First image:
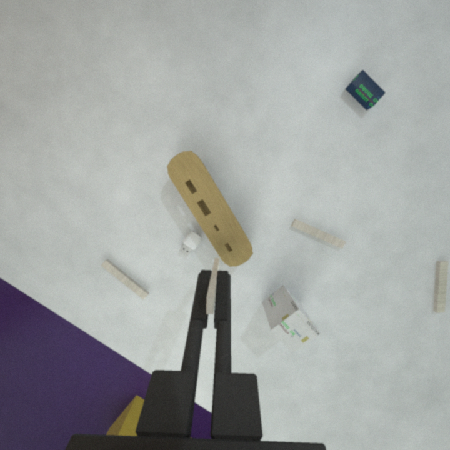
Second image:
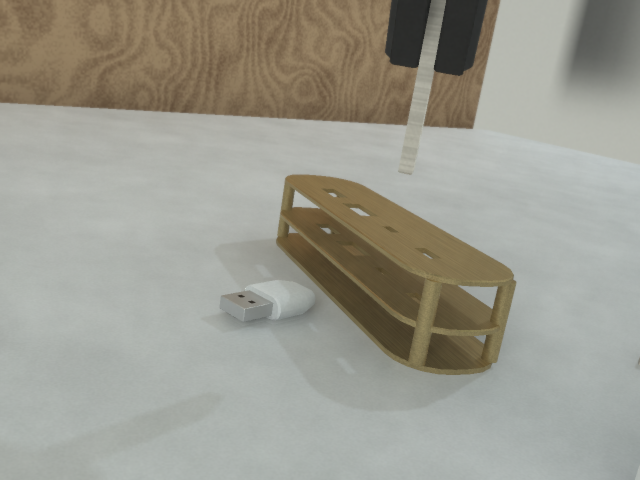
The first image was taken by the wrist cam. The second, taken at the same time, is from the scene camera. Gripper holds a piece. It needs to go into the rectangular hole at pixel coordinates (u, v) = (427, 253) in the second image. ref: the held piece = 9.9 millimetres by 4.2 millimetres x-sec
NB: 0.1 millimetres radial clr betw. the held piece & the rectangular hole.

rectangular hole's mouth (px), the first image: [228, 247]
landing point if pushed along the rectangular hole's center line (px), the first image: [218, 254]
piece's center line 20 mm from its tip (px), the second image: [419, 103]
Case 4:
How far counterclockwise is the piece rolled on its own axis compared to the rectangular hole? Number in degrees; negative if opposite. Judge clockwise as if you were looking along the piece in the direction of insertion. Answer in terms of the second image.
-33
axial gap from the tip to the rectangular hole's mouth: 0.0250 m
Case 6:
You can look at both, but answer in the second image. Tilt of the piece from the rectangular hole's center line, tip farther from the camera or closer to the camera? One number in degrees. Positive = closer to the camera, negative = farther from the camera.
+1
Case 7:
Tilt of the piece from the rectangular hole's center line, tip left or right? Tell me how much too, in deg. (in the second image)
0 degrees
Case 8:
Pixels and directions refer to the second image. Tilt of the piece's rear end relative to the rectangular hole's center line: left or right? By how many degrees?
0 degrees
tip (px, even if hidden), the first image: [216, 262]
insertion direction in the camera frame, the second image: [-0.15, 0.95, 0.27]
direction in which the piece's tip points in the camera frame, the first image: [0.01, -0.13, 0.99]
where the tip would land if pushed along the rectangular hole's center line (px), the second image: [390, 252]
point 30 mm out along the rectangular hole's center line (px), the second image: [447, 158]
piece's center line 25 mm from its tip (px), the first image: [215, 273]
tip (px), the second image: [406, 172]
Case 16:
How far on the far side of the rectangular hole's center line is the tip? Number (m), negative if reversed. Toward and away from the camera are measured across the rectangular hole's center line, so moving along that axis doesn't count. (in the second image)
-0.0080
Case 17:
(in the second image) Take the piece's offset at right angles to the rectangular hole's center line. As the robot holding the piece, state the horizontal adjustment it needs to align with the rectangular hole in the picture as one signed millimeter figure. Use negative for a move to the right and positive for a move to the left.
-11.1 mm
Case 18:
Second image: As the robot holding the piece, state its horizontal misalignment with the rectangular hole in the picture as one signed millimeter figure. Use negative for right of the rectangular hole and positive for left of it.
+11.1 mm
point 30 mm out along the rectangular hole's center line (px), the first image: [228, 256]
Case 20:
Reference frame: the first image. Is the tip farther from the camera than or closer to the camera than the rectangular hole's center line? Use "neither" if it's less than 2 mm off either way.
farther
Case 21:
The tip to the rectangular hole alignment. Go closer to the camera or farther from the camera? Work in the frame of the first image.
closer
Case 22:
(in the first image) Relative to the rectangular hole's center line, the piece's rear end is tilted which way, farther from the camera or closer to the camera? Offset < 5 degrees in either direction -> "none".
none
